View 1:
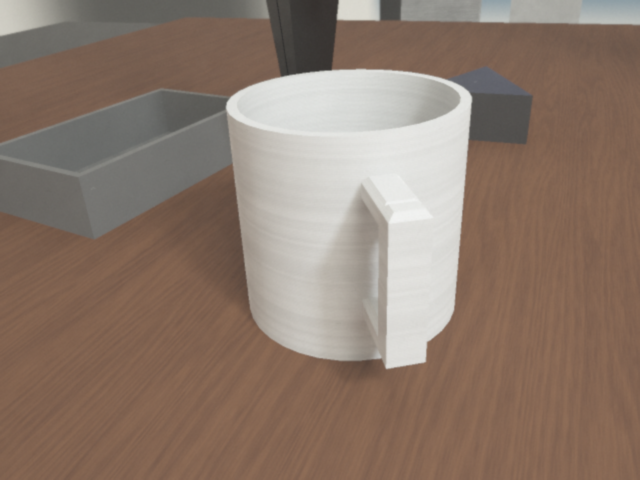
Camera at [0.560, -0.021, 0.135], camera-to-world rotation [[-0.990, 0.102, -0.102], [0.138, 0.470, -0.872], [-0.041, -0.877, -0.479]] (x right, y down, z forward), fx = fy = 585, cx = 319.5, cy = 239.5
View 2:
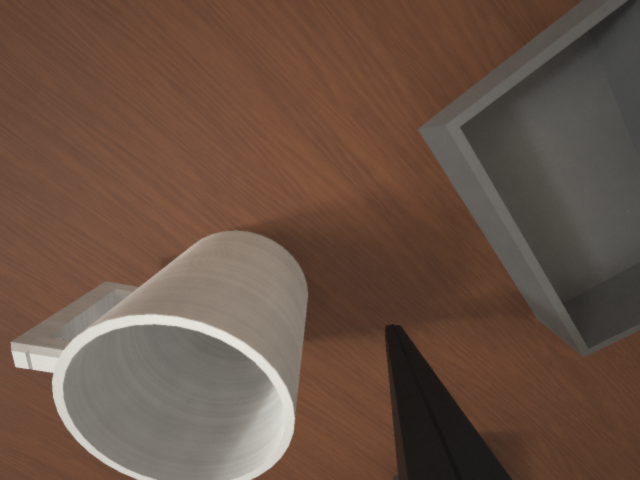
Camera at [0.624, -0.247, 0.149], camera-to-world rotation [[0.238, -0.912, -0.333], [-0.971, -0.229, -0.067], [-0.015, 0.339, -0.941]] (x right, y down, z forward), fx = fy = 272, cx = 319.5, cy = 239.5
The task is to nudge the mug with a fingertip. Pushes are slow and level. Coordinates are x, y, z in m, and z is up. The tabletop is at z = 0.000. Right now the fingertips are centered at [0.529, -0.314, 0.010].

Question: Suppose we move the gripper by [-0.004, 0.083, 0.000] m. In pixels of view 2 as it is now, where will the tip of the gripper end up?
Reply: [258, 306]

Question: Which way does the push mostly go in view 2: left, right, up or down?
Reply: left

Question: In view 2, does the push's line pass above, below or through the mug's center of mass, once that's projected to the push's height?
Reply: Through it

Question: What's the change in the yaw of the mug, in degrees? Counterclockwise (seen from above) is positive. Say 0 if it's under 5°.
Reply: 0

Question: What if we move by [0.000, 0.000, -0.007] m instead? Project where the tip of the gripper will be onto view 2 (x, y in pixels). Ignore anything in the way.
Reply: [389, 321]

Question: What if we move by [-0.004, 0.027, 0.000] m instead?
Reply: [348, 324]

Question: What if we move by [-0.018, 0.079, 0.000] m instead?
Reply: [261, 326]

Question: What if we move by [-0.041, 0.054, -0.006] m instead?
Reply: [294, 355]
